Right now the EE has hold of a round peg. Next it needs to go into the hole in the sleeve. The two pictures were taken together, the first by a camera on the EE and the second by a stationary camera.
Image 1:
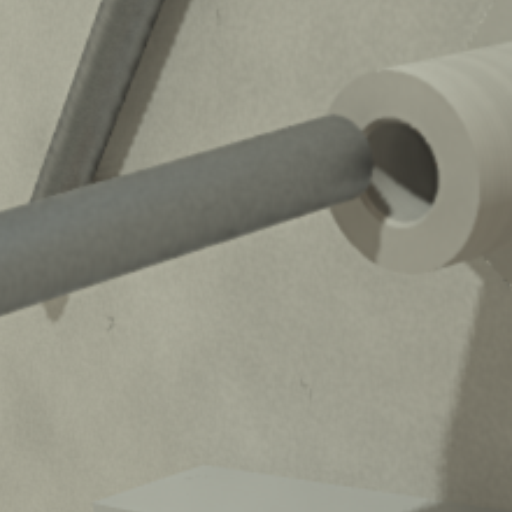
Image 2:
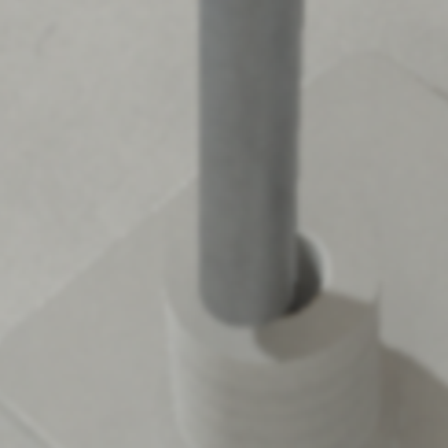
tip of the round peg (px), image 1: (338, 157)
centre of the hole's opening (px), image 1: (394, 173)
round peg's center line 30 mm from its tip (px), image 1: (87, 236)
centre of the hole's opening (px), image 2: (272, 269)
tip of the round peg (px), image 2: (246, 288)
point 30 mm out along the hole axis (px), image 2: (262, 58)
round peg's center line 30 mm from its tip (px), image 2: (250, 63)
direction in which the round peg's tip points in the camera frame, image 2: [-0.09, 0.71, 0.69]
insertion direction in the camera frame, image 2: [-0.05, 0.69, 0.73]
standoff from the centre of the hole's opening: 0.0028 m
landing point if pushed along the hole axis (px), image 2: (247, 306)
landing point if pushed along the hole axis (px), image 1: (360, 152)
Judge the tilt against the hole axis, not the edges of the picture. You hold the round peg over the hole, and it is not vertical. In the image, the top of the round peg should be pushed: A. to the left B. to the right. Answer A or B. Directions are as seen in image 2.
A
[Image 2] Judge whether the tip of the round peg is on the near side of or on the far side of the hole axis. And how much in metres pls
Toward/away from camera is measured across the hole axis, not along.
near side, 0.0037 m
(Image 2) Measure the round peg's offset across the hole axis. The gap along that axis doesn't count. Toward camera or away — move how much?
3.7 mm away from the camera.
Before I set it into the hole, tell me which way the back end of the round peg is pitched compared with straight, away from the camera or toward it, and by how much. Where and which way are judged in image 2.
Away from the camera by 2°
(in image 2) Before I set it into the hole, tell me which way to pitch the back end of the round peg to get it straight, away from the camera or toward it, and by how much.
Toward the camera by 2°
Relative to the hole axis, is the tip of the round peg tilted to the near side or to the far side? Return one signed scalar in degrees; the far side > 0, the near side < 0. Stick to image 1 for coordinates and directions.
2
